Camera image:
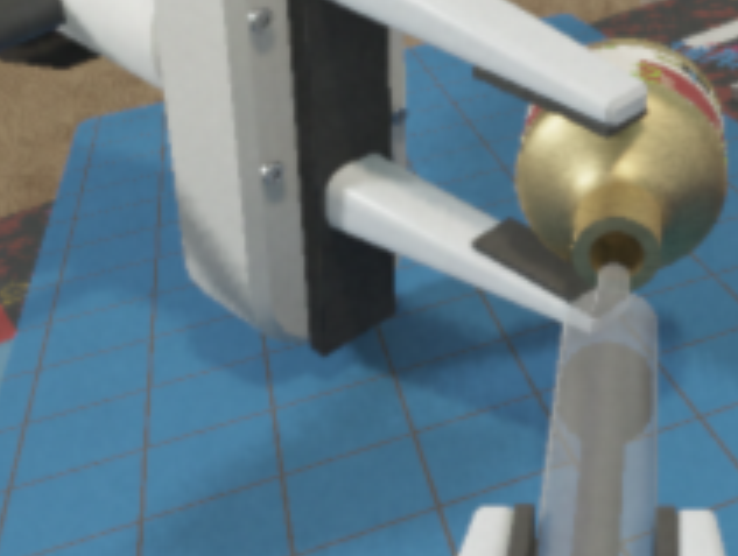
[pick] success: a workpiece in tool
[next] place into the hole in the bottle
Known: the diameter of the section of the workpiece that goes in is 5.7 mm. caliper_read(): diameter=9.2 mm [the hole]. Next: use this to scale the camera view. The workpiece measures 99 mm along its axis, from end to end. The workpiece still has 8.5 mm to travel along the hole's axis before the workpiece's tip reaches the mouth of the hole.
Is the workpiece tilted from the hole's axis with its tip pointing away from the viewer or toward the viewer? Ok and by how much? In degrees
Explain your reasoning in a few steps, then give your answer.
Tip at [614, 276]
50 mm back along its center line: [597, 522]
If it were straight, that would be at [597, 522]
The difference has a component of 0.0 px toward the viewer
At about 6.64 px/mm, that's 0.0 / 6.64 = 0.0 mm
Its tail end leans asin(0.0 / 50) = 0° that way
=> 0°
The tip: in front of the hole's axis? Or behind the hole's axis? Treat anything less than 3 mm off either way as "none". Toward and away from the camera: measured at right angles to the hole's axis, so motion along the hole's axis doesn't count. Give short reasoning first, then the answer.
Tip at [614, 276], hole at [616, 255]
Gap along the axis ≈ 8.5 mm
Pushed straight in, it lands at [616, 246]
Its miss has a component of 9.2 px toward the viewer
Scale that way ≈ 5.31 px/mm
Offset = 9.2 / 5.31 = 1.7 mm
=> none
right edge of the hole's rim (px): [645, 257]
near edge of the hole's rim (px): [618, 231]
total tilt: 0°
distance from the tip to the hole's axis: 1.7 mm
